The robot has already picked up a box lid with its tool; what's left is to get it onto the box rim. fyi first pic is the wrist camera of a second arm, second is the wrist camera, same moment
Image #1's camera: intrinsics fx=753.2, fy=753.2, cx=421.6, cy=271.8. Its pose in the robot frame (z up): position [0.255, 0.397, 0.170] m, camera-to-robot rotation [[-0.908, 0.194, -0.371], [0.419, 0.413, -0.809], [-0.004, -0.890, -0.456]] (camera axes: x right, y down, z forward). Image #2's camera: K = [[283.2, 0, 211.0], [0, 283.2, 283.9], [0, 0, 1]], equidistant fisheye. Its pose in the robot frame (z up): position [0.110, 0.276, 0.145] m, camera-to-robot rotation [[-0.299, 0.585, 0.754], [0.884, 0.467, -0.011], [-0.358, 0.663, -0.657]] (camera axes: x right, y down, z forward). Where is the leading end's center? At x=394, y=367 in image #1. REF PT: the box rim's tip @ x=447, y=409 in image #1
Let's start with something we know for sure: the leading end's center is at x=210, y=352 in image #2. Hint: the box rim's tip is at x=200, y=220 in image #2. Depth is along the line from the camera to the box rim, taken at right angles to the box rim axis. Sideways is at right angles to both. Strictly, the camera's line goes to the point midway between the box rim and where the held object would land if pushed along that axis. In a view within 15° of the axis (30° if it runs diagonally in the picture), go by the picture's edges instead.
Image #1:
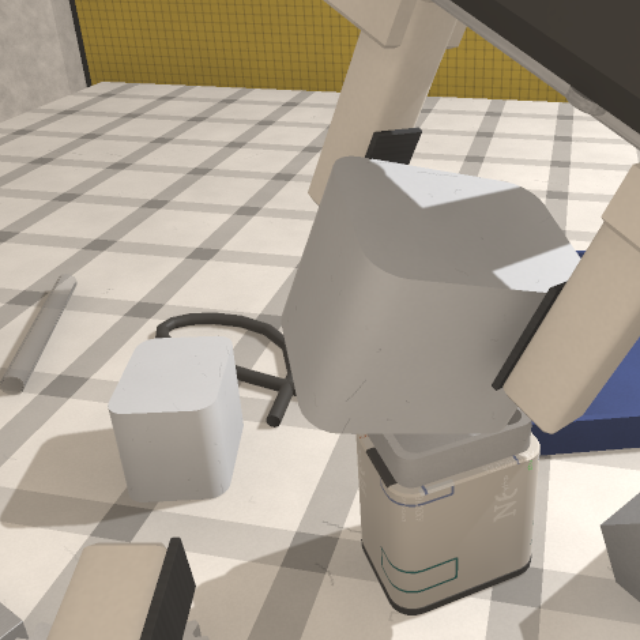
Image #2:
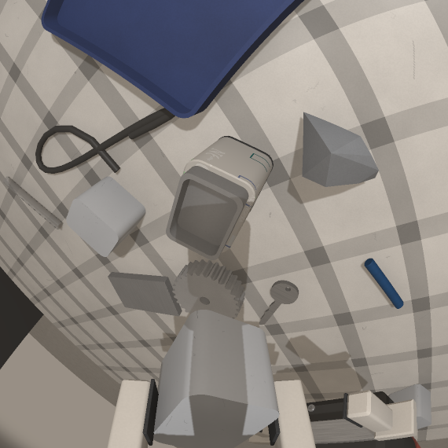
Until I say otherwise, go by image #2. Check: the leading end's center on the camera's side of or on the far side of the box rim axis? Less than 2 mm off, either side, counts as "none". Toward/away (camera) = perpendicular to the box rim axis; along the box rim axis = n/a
Far side

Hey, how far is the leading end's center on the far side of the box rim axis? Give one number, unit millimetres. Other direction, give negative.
+25.0

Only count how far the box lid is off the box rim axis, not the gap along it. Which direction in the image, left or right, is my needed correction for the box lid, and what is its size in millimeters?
Left, 30.4 mm

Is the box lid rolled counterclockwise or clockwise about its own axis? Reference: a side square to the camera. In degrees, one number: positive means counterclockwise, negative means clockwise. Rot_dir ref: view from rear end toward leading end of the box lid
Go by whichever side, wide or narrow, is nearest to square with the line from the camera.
-25.8

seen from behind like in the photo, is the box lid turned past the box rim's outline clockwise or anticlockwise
clockwise

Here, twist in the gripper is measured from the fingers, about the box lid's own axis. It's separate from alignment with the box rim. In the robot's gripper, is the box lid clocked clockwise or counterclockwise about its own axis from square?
Clockwise

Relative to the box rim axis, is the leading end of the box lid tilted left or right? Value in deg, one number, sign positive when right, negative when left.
-16.0

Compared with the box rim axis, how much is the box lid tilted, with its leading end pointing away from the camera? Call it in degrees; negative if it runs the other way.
+16.3

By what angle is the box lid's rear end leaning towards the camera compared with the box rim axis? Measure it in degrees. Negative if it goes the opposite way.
+16.3

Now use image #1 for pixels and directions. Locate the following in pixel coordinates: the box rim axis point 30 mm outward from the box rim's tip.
x=448, y=307

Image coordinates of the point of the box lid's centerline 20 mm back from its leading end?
x=432, y=288

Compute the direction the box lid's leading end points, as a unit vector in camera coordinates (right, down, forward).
[-0.35, 0.75, 0.56]

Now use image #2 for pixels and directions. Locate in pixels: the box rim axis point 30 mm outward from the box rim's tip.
x=167, y=263

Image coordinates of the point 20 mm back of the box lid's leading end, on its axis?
x=210, y=394

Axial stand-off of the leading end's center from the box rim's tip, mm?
38.7 mm

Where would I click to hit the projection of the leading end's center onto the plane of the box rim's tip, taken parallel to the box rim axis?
x=239, y=287

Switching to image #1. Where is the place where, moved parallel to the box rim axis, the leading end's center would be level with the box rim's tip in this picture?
x=398, y=519
